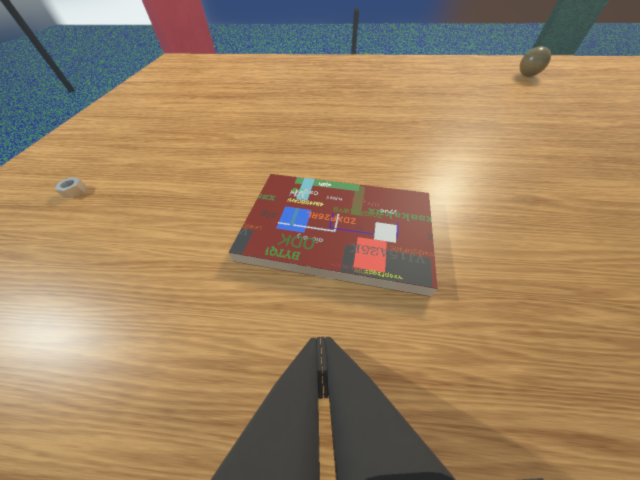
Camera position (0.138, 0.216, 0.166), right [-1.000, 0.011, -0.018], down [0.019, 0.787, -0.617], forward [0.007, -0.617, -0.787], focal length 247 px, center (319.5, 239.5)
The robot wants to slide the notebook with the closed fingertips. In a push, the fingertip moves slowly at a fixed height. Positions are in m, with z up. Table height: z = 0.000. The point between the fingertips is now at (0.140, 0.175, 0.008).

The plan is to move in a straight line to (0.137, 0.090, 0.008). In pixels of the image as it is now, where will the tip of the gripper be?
(322, 238)

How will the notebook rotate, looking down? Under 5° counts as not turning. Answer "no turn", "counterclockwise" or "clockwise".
clockwise
